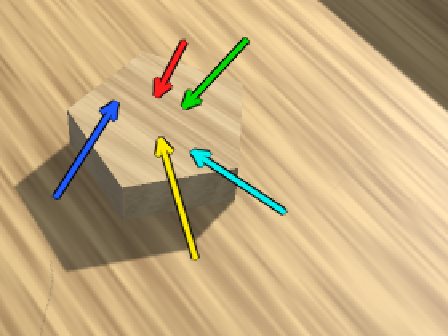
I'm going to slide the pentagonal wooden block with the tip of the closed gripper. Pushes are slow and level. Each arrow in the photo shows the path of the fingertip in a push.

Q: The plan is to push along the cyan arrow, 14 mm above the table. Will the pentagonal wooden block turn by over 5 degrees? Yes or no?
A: No

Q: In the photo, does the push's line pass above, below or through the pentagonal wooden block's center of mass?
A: Through it

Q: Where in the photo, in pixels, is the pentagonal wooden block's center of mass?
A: (162, 134)

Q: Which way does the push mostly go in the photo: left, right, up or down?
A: left

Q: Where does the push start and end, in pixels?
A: From (283, 211) to (194, 152)
